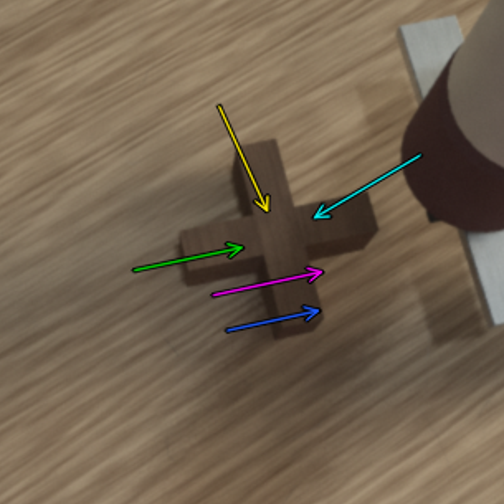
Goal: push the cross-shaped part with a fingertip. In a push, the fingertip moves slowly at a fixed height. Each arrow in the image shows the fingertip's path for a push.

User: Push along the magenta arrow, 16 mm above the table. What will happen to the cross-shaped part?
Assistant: It slides, and turns counterclockwise by about 30° (seen from above).
